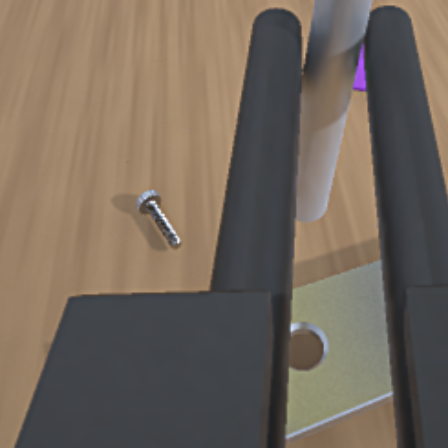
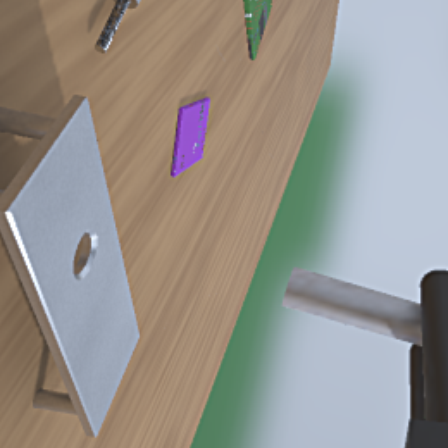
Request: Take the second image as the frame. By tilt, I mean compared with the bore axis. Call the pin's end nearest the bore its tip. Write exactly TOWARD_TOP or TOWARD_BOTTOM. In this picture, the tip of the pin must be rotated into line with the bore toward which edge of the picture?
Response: TOWARD_BOTTOM

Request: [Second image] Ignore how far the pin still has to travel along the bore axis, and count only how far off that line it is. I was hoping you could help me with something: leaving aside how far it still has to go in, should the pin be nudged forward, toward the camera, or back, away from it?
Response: back

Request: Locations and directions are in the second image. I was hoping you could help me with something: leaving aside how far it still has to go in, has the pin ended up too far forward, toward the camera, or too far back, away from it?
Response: forward

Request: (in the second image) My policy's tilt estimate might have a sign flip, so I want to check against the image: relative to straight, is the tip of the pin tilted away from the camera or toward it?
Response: The tip is tilted toward the camera.

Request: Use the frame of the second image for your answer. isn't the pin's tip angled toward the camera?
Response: yes

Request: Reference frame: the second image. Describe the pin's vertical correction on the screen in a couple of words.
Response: Move it down

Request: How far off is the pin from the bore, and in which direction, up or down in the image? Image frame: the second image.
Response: 1 mm up
